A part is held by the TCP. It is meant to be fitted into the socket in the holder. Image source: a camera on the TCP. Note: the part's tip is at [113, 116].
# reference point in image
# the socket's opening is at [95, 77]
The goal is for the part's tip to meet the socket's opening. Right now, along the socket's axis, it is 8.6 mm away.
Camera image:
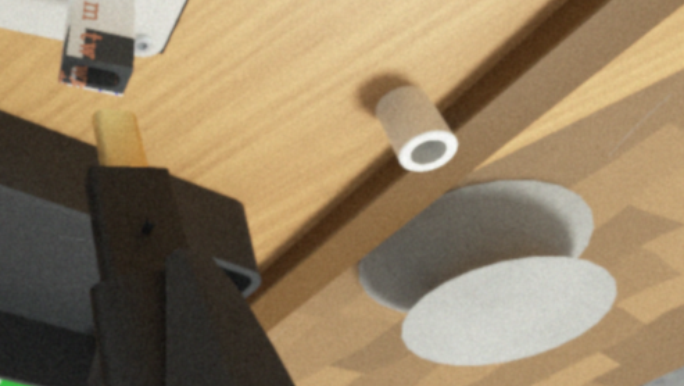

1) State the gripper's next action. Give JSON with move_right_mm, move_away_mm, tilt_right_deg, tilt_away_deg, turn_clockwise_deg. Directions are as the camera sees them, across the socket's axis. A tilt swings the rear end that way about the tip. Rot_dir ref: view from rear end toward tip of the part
{"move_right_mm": -4.2, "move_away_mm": -0.8, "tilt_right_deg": -12, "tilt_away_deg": 4, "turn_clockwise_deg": -1}

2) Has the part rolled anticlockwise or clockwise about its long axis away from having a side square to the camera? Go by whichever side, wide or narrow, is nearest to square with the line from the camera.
Clockwise

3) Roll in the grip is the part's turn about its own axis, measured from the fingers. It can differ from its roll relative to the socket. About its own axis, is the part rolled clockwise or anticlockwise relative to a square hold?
Anticlockwise

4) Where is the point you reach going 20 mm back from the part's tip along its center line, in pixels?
[133, 204]

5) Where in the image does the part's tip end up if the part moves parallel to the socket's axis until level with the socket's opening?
[115, 81]

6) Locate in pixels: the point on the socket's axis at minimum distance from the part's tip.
[92, 111]
